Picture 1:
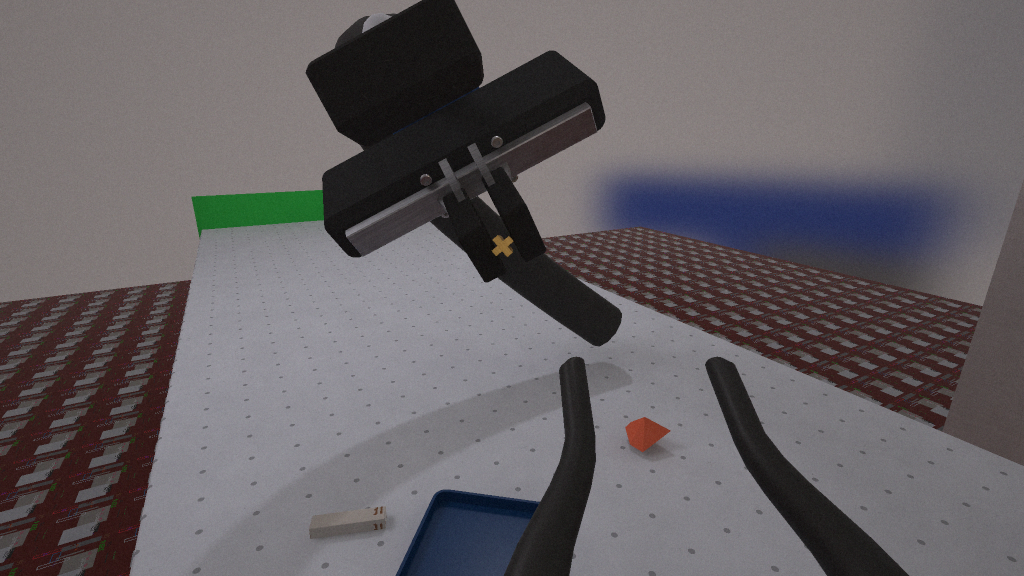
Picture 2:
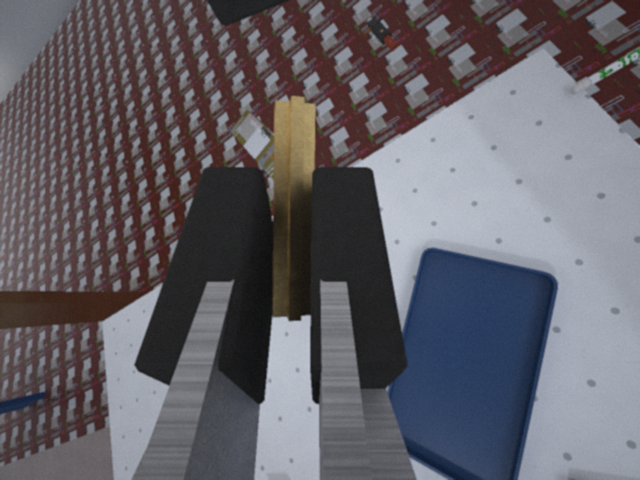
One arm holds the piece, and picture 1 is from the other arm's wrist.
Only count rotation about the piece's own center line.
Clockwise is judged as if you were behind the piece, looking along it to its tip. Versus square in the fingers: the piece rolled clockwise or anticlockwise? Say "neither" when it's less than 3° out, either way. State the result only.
Clockwise

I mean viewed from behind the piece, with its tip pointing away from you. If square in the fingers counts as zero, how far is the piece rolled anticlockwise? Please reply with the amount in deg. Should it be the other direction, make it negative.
-13

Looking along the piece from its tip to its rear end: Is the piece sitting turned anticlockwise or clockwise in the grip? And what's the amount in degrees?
Anticlockwise, 13°

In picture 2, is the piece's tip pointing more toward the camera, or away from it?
Away

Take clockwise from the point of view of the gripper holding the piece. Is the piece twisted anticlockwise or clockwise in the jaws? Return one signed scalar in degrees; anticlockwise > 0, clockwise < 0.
-13
